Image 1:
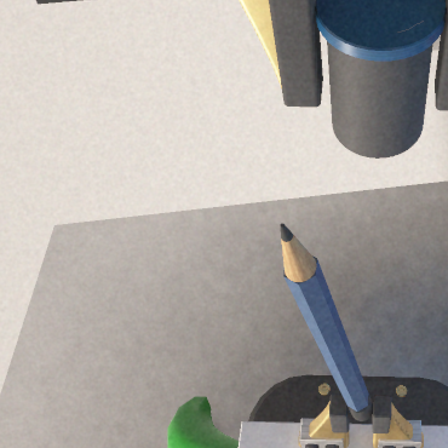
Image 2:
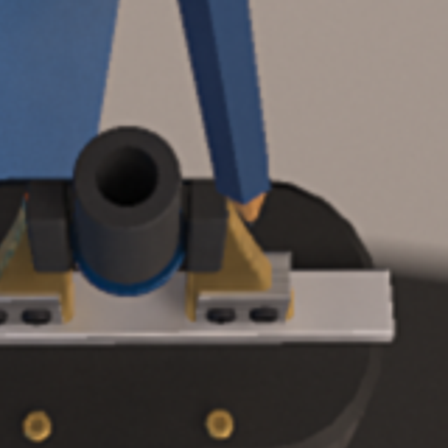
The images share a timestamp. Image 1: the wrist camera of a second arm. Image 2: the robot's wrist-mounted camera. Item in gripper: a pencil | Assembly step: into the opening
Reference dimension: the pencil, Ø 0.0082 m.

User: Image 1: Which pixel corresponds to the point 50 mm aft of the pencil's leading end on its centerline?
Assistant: (323, 320)
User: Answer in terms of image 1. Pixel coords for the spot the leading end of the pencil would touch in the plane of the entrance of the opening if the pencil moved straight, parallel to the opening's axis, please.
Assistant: (272, 178)
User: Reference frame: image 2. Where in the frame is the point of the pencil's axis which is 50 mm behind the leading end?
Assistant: (226, 78)
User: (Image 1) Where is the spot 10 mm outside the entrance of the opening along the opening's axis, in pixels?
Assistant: (376, 153)
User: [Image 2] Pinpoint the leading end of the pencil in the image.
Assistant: (250, 223)
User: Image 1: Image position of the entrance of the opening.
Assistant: (377, 122)
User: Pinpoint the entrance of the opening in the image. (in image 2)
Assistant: (127, 176)
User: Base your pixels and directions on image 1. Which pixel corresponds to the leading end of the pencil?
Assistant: (282, 225)
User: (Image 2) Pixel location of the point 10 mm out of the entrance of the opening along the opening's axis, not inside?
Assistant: (126, 152)
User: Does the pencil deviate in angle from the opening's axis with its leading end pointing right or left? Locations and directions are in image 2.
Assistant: Right
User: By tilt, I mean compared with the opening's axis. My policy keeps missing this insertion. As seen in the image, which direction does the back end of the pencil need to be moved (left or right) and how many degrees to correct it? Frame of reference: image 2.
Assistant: Right, 6.6 degrees
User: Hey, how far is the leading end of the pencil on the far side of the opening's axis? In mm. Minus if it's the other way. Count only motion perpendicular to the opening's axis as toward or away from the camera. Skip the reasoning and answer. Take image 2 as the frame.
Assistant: -11.9
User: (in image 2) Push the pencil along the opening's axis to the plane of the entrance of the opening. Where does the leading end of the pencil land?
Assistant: (244, 260)
